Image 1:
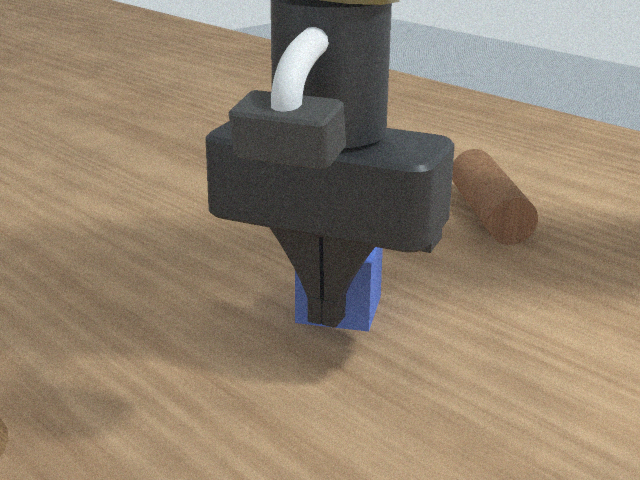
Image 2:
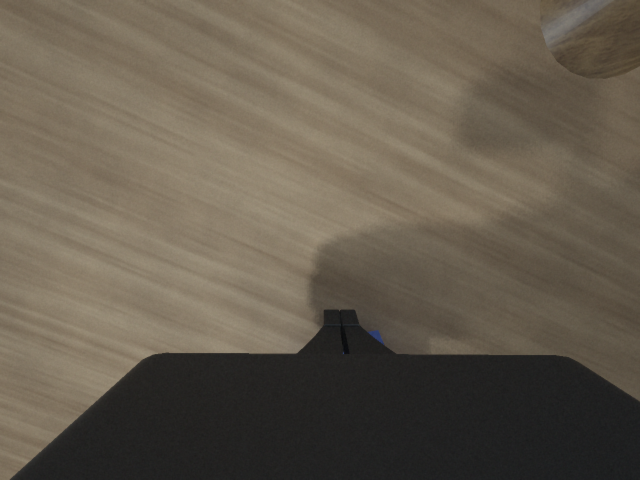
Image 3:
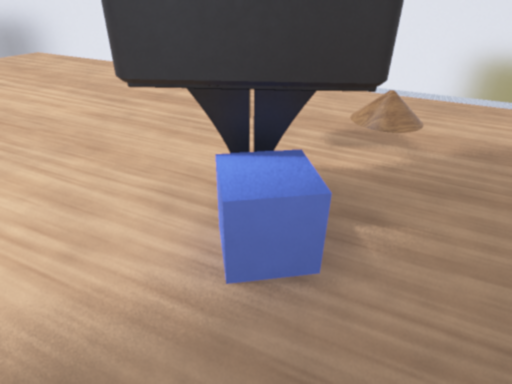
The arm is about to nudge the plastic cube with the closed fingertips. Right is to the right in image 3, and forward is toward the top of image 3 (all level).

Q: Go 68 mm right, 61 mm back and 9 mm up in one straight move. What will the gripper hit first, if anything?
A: The plastic cube
